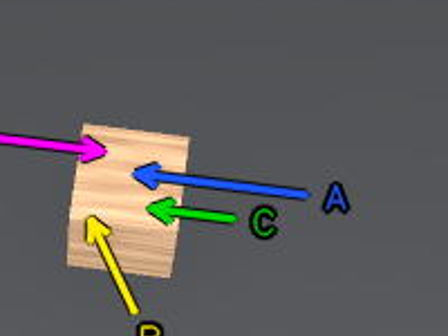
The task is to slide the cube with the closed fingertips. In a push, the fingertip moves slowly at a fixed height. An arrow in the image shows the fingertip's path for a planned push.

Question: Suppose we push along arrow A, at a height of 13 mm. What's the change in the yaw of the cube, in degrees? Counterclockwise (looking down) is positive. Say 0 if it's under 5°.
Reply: 40
